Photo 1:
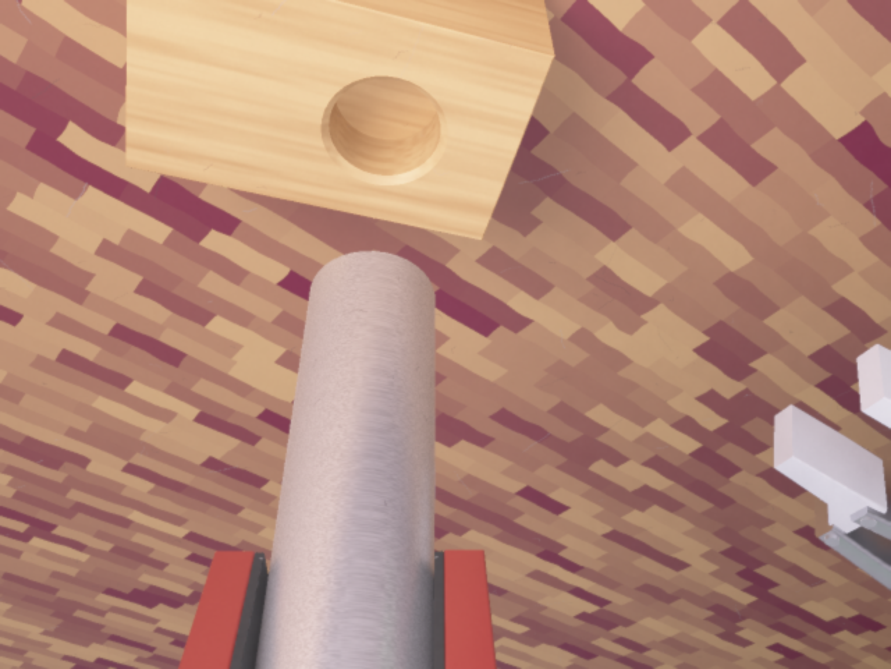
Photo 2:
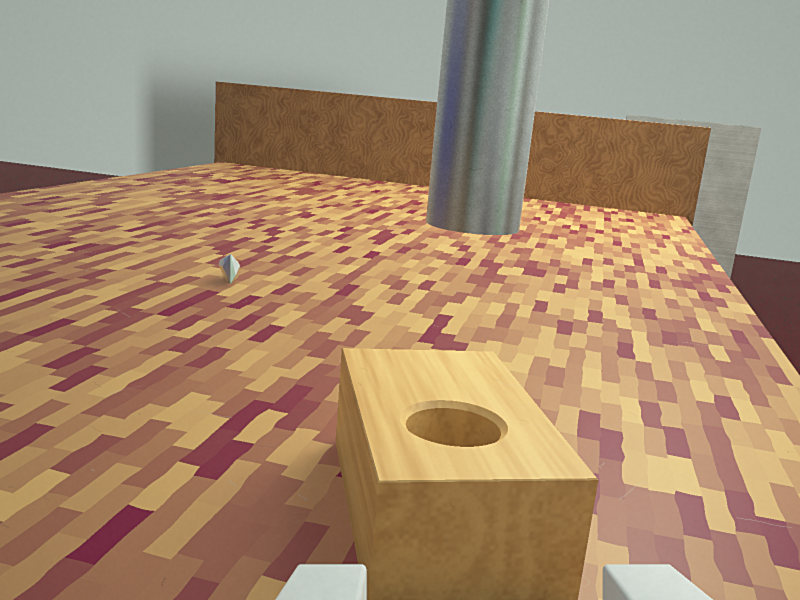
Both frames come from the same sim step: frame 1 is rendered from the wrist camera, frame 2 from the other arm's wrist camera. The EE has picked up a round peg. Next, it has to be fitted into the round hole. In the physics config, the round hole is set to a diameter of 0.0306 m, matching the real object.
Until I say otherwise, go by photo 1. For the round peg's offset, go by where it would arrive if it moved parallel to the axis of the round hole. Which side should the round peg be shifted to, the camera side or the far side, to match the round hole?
The camera side, 1.2 mm.
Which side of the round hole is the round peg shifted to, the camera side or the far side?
The far side, 1.2 mm.
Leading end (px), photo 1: (372, 298)
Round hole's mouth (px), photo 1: (384, 133)
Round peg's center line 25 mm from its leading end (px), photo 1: (366, 384)
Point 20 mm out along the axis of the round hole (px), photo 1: (381, 177)
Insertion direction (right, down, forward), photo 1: [-0.01, -0.72, 0.69]
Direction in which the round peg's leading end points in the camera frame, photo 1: [-0.01, -0.72, 0.69]
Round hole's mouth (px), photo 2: (453, 421)
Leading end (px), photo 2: (472, 225)
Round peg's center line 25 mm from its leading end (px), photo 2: (482, 139)
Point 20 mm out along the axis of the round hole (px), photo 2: (460, 363)
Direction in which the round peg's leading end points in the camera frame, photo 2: [-0.09, 0.96, 0.27]
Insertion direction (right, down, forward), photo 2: [-0.09, 0.96, 0.27]
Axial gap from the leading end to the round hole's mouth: 63.5 mm
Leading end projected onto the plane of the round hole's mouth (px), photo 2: (450, 422)
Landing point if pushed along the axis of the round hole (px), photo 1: (384, 137)
